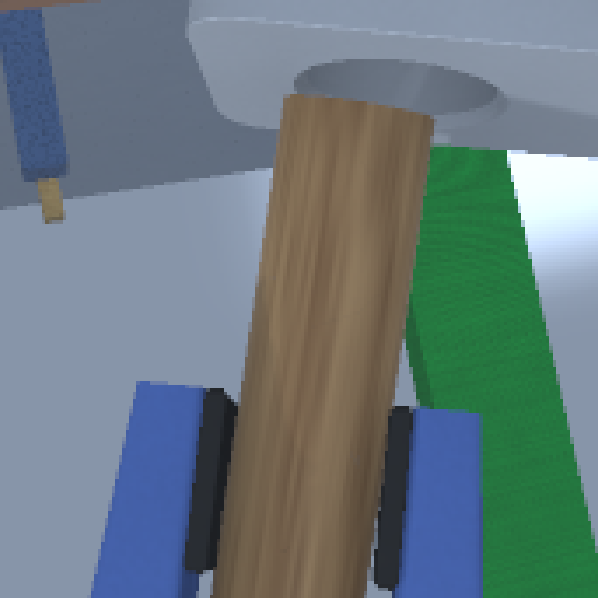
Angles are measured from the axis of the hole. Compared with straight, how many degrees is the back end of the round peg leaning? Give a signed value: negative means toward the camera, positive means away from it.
+12°
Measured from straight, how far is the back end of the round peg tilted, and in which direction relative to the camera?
12°, away from the camera
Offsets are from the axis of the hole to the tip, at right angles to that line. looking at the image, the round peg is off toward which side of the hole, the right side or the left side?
the left side
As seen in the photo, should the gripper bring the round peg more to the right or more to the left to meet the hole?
It should bring it more to the right.
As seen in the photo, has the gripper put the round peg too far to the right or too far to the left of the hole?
It has put it too far to the left.
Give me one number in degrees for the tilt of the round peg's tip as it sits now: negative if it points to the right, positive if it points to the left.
-3°
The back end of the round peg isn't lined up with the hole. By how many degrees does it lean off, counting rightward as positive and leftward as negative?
-3°
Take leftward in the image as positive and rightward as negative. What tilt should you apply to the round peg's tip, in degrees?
3°
